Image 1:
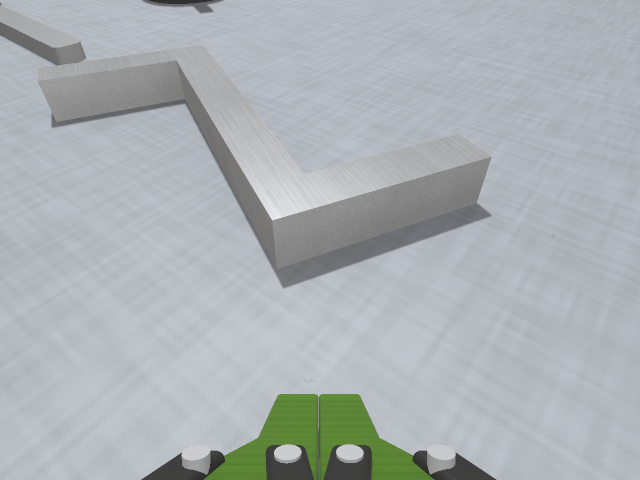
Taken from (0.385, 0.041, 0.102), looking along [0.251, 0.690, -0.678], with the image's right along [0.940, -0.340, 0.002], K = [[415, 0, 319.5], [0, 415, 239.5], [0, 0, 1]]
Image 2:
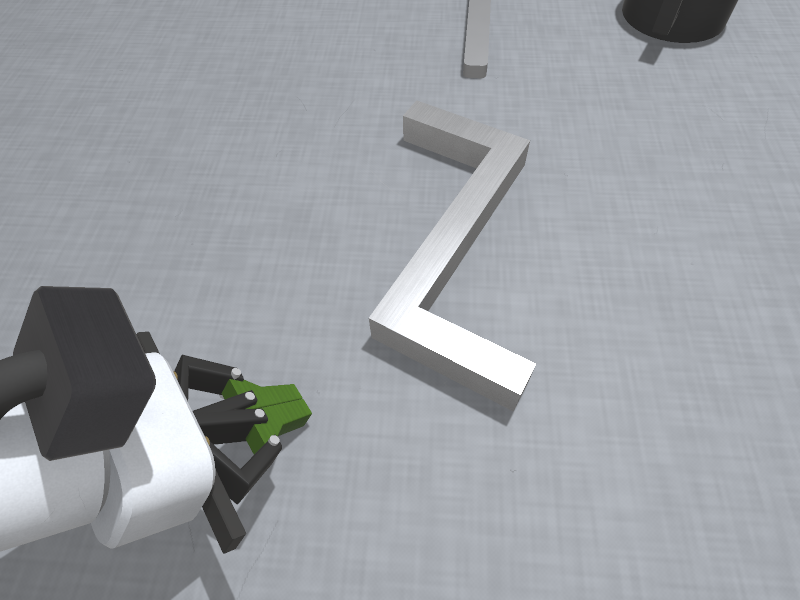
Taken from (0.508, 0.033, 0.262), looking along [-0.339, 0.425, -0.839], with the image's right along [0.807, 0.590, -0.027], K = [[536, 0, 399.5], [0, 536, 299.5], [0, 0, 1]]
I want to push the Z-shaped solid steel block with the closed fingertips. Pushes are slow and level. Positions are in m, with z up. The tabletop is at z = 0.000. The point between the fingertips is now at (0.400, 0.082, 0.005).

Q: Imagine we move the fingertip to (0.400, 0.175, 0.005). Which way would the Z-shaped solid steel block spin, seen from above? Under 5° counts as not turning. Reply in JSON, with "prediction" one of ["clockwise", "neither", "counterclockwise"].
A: {"prediction": "neither"}

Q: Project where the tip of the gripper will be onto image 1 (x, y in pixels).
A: (240, 194)

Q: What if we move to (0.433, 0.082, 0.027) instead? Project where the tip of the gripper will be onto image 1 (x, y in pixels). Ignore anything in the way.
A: (460, 321)
